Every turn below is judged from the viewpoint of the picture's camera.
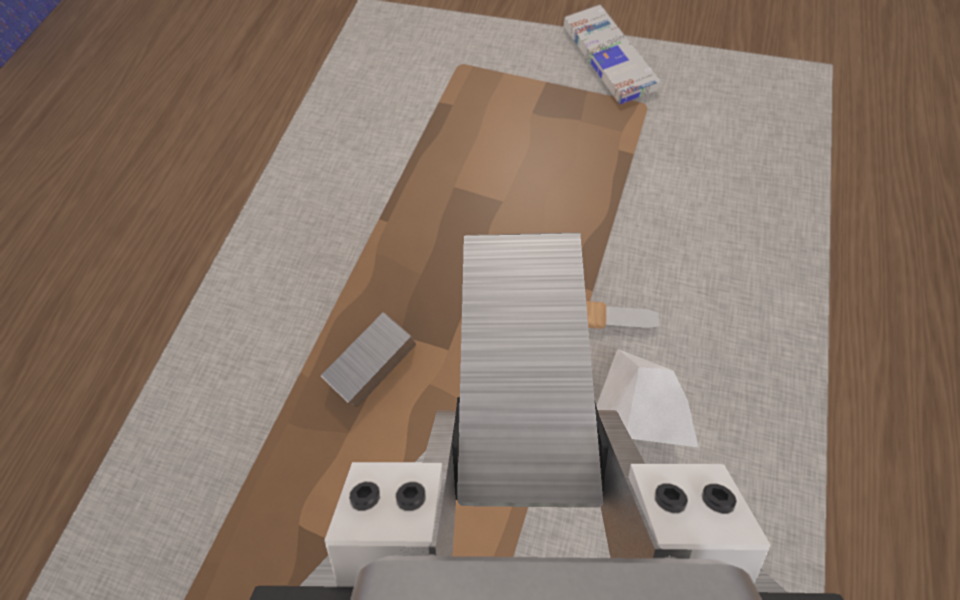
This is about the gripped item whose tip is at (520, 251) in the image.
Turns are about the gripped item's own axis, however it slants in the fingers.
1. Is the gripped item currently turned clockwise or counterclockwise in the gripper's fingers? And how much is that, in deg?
counterclockwise, 1.7°
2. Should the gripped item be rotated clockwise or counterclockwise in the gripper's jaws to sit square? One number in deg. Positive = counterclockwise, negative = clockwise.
-1.7
